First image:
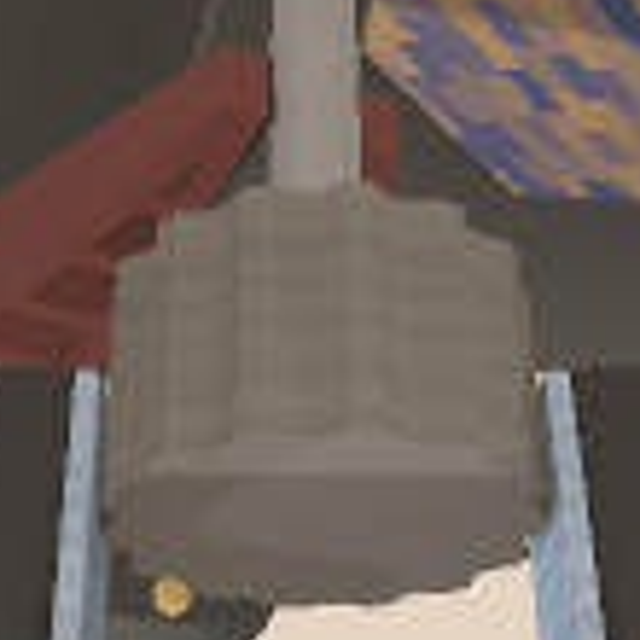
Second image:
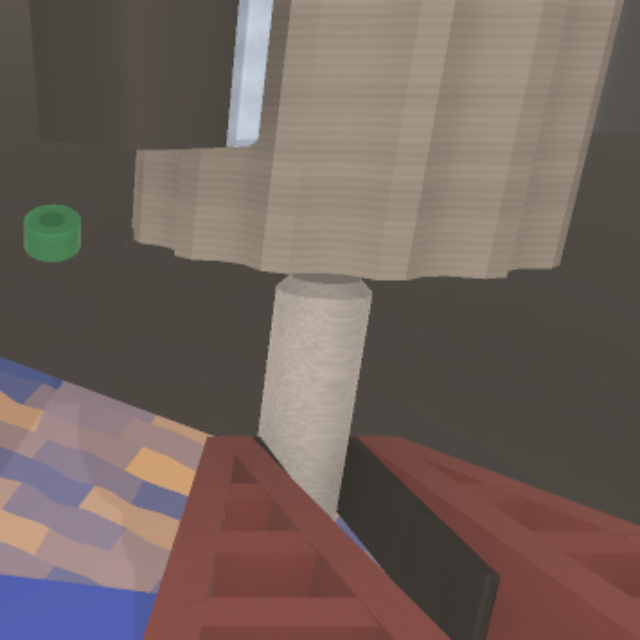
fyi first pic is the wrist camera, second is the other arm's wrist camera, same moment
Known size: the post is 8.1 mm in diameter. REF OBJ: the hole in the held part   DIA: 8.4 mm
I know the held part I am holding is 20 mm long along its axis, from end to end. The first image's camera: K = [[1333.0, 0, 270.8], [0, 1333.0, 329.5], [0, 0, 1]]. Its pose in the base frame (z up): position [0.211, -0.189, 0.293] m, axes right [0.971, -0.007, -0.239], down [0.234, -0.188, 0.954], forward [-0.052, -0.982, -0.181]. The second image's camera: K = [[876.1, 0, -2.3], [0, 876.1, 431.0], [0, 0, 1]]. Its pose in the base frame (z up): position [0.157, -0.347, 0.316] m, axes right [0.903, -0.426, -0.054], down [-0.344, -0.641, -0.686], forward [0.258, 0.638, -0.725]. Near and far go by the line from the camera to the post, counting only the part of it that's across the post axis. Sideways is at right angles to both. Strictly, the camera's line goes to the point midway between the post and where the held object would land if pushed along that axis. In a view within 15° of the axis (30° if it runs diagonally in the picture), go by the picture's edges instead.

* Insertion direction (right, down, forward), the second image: [0.00, 0.93, 0.38]
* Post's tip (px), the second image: (325, 276)
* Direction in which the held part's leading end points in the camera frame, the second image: [0.00, 0.93, 0.38]
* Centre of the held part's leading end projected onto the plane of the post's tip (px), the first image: (317, 272)
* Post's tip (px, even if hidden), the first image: (318, 271)
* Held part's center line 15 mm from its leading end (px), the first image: (321, 466)
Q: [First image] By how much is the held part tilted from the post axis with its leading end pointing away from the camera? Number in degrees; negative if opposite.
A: 0
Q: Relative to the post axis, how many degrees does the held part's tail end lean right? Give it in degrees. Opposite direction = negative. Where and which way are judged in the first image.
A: 0
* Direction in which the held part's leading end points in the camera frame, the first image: [0.00, -0.85, 0.52]
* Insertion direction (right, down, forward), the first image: [0.00, -0.85, 0.52]
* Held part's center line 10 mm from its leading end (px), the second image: (349, 116)
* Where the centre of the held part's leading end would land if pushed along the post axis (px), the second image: (326, 277)
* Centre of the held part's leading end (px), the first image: (318, 306)
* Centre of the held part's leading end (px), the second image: (331, 237)
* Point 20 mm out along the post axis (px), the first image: (322, 483)
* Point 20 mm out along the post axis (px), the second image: (360, 30)
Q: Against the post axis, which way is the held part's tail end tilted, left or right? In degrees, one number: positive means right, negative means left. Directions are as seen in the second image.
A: 0
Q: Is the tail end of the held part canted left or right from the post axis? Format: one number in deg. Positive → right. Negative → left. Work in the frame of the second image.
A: 0
